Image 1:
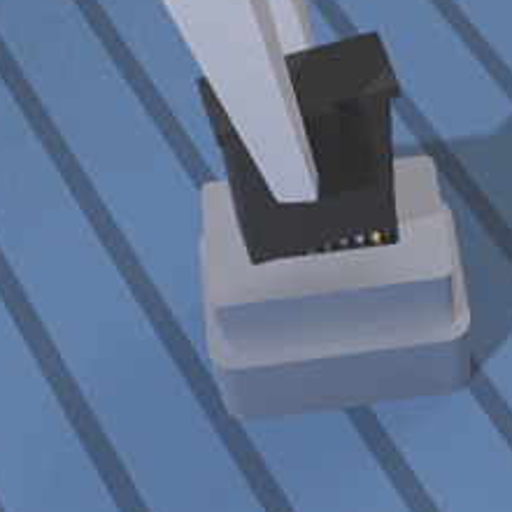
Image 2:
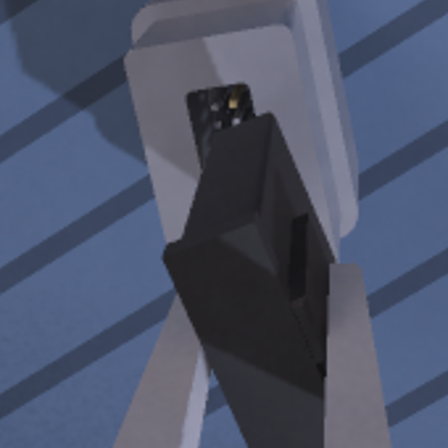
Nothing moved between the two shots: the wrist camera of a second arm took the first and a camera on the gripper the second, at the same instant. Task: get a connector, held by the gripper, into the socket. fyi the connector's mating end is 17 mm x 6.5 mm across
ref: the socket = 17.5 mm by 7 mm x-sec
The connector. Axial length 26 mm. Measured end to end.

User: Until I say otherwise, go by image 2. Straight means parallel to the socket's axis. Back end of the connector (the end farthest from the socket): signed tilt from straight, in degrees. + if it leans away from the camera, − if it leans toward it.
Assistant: -2.1°

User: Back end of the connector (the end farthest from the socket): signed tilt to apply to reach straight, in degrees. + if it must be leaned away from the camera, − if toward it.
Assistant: 2.1°

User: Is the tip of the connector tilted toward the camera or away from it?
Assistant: away

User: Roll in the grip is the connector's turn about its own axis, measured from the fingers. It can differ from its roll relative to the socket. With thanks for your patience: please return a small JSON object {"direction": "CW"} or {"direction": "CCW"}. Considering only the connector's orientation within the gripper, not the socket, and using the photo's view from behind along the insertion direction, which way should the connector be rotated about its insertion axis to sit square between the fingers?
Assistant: {"direction": "CW"}

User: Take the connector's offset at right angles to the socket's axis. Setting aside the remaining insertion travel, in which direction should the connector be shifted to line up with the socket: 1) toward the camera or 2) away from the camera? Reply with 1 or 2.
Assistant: 2

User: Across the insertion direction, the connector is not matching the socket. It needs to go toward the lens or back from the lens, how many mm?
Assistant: Back from the lens, 1.7 mm.

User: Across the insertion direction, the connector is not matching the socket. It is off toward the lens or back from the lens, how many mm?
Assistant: Toward the lens, 1.7 mm.

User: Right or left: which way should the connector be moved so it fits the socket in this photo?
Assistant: left

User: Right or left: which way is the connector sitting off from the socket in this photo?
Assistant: right

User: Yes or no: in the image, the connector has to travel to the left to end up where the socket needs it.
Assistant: Yes

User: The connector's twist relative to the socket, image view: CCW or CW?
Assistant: CCW

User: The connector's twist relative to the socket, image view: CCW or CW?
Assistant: CCW

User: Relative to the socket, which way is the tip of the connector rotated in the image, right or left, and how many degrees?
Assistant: Left, 2.4 degrees

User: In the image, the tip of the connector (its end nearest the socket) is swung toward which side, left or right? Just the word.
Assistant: left

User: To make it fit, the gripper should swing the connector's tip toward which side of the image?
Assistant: Right
